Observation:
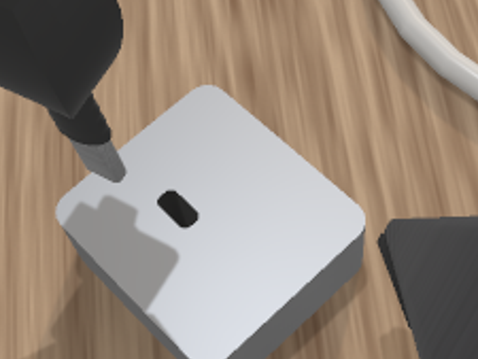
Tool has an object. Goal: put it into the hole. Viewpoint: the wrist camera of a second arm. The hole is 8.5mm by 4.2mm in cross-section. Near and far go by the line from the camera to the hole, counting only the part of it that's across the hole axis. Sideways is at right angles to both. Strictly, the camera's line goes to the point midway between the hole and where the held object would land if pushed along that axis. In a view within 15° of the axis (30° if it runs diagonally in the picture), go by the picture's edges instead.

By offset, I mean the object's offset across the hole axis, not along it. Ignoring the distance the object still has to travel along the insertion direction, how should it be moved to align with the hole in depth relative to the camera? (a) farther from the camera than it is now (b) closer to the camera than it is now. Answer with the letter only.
b
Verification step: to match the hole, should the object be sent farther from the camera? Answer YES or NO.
NO
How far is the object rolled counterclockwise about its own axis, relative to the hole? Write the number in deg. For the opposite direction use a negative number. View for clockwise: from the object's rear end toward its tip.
+17
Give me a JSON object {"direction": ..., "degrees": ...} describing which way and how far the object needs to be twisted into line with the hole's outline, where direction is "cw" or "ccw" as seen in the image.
{"direction": "cw", "degrees": 17}
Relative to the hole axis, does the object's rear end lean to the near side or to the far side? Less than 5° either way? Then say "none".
none
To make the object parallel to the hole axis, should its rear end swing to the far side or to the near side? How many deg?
far side, 1°
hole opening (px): [177, 208]
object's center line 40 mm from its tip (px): [29, 30]
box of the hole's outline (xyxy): [157, 189, 199, 228]
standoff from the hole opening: 10.0 mm
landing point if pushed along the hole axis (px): [119, 197]
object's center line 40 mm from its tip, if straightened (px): [42, 20]
